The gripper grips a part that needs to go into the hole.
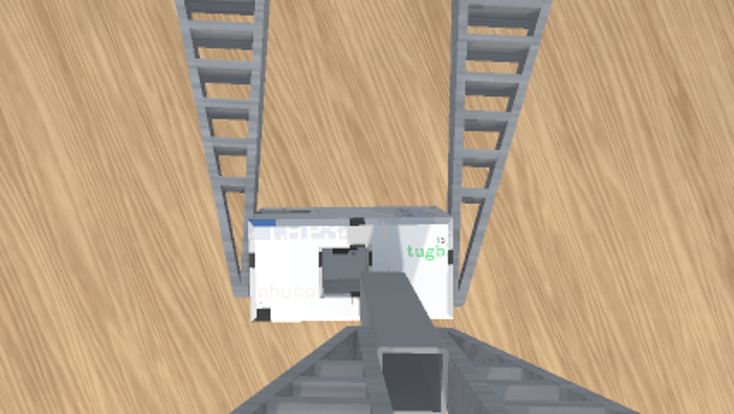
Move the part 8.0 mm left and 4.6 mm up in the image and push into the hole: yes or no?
No. Turn the part 2.1 degrees counterclockwise, as seen from its back end. Then make that move, and push it straight in.

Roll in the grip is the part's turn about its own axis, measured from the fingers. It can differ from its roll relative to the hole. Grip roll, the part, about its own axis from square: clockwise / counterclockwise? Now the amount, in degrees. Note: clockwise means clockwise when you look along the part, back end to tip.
0.0 degrees

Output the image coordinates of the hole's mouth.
[345, 271]

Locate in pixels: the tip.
[382, 294]

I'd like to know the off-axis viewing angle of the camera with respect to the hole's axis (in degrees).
9.4 degrees

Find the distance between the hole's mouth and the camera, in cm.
17.9 cm

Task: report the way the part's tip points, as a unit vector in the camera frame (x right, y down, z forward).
[-0.02, -0.14, 0.99]

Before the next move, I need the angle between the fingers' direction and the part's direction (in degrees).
0.0 degrees

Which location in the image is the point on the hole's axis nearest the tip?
[346, 273]

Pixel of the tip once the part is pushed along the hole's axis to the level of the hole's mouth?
[381, 291]
